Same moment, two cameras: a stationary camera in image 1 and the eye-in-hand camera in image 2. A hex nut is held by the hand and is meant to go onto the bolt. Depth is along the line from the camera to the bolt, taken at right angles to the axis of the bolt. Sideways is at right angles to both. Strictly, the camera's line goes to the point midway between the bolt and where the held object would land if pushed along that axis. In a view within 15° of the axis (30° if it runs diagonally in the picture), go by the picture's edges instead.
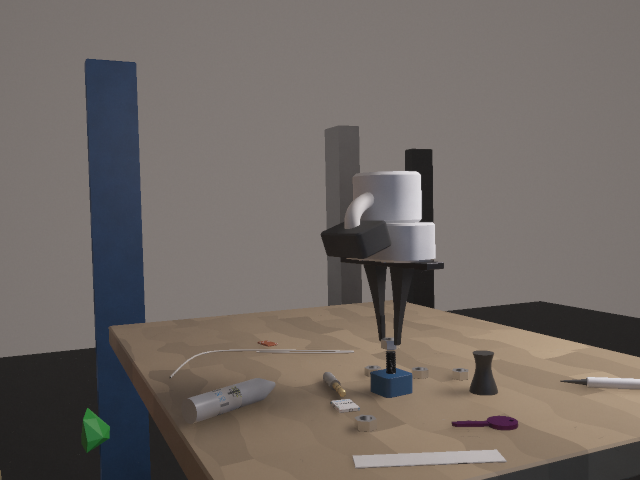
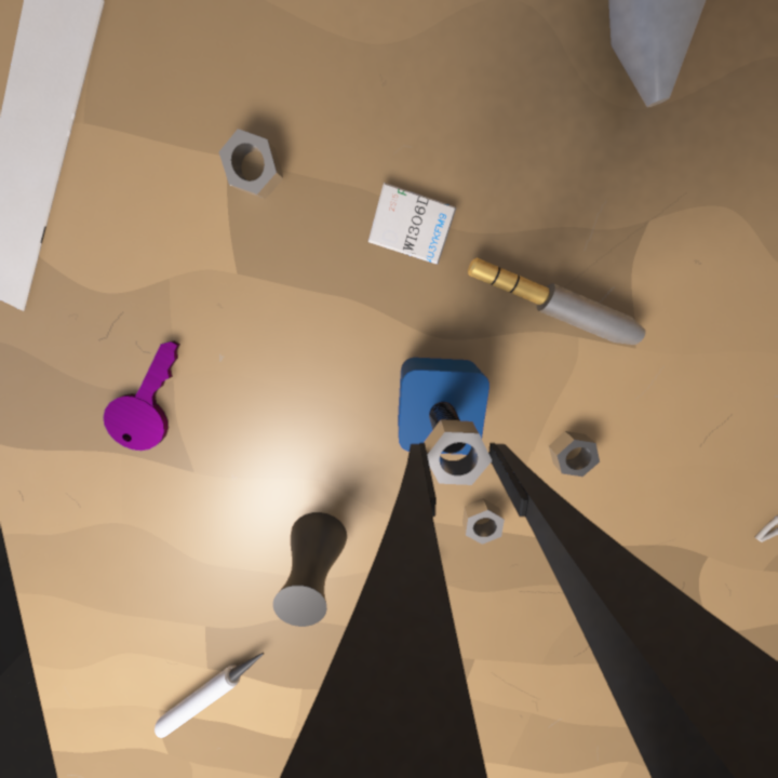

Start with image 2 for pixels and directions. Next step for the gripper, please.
It's lined up and straight, so guide it straight on.
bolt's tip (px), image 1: (390, 351)
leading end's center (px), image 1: (390, 347)
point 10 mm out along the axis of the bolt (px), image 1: (390, 341)
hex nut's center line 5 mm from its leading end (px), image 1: (390, 342)
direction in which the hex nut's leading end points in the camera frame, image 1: [0.02, 1.00, 0.06]
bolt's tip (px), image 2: (451, 440)
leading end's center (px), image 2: (453, 444)
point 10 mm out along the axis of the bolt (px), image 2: (457, 456)
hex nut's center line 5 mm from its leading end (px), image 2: (456, 453)
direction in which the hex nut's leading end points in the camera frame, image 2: [0.01, -0.32, 0.95]
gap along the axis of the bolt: 3 mm
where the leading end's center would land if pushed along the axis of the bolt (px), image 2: (451, 439)
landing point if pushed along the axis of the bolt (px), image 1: (390, 351)
